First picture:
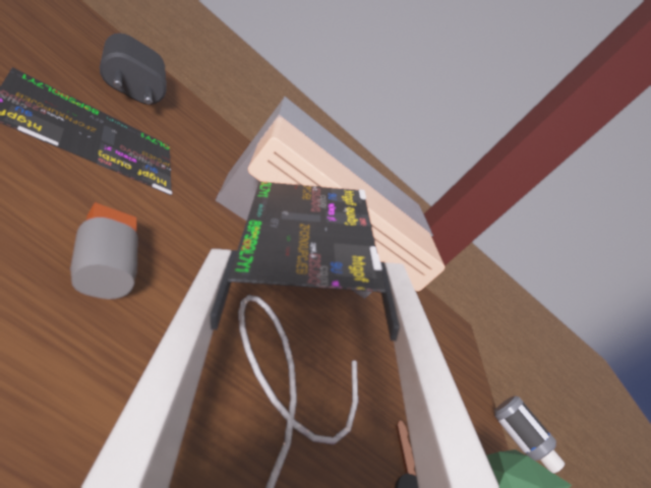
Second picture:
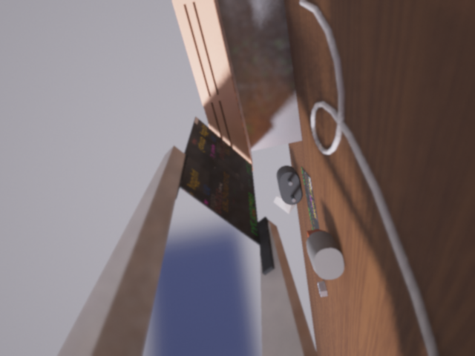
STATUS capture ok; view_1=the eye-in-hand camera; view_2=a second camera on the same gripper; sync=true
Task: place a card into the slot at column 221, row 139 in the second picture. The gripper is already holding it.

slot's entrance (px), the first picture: [317, 184]
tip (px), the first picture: [312, 186]
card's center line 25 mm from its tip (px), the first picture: [311, 207]
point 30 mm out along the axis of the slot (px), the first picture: [316, 210]
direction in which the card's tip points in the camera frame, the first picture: [-0.02, -0.52, 0.85]
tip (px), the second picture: [224, 141]
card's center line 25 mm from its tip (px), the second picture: [223, 157]
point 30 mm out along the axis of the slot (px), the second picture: [220, 158]
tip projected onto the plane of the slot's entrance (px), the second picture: [224, 140]
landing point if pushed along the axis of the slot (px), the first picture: [312, 184]

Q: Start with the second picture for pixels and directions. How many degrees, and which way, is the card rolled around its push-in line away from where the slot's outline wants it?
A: 33° counterclockwise.

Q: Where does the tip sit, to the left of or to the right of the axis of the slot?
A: right

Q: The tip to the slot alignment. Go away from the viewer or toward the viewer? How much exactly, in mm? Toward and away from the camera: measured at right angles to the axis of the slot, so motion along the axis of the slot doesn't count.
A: 1.2 mm toward

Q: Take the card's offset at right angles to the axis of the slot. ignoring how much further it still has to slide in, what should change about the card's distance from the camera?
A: make it closer

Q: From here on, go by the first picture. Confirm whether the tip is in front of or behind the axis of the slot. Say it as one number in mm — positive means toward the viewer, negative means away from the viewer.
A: -0.3
